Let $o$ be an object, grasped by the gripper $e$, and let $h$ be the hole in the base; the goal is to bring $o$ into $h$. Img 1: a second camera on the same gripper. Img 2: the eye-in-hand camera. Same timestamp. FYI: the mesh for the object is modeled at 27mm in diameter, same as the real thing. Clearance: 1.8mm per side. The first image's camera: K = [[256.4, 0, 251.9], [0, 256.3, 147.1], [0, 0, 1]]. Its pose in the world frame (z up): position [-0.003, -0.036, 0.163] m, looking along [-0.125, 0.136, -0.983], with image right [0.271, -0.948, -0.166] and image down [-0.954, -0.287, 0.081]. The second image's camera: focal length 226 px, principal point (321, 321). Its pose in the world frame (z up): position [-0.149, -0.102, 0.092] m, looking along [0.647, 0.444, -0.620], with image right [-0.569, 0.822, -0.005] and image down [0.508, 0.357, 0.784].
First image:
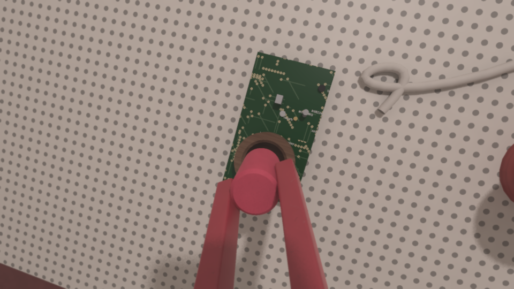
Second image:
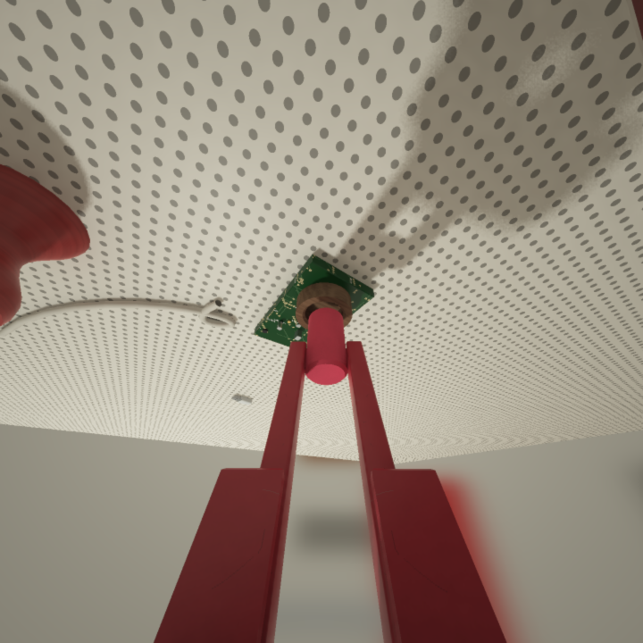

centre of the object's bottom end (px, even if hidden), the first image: (261, 165)
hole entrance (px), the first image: (263, 163)
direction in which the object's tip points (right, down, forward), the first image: [0.11, -0.22, 0.97]
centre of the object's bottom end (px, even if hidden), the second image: (325, 319)
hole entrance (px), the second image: (323, 316)
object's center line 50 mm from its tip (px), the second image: (326, 373)
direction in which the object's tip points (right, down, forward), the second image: [0.01, -0.68, 0.73]
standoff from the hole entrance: 4 mm
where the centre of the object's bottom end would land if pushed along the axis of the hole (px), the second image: (325, 315)
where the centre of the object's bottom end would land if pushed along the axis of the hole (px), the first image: (262, 164)
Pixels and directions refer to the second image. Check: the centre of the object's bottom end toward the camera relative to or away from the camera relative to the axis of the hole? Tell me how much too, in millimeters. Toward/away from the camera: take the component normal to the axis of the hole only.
toward, 1 mm
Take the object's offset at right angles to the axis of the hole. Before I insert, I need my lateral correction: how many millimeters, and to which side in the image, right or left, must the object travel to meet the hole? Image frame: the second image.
2 mm, left
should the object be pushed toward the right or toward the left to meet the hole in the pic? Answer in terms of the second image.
toward the left
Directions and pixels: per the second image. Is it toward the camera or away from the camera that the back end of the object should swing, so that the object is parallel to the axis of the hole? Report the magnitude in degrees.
away, 9 degrees
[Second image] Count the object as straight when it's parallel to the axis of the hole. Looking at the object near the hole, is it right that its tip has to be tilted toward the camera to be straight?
Yes
